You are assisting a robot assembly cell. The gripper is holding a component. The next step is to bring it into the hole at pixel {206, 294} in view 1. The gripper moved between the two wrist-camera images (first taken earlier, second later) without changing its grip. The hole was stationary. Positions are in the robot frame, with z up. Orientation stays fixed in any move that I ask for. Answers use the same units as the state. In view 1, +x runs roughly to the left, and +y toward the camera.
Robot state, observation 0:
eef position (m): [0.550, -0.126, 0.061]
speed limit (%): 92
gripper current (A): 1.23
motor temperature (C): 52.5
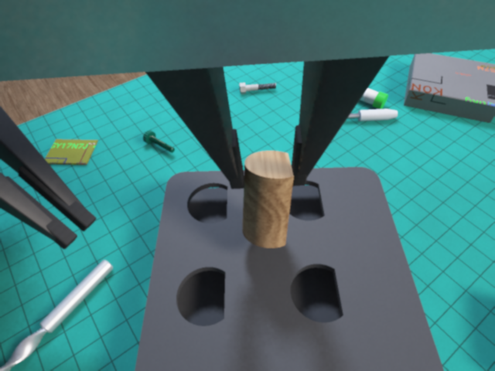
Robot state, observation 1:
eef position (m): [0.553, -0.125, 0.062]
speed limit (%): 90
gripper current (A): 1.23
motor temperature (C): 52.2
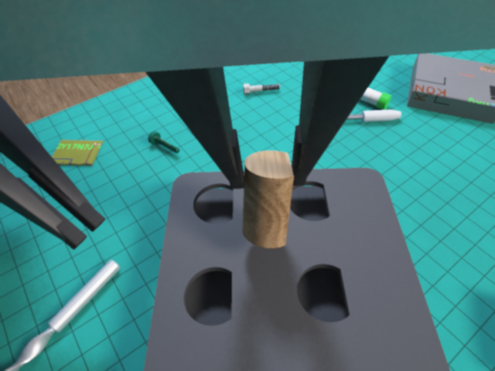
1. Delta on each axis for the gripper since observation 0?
[0.003, 0.001, 0.001]
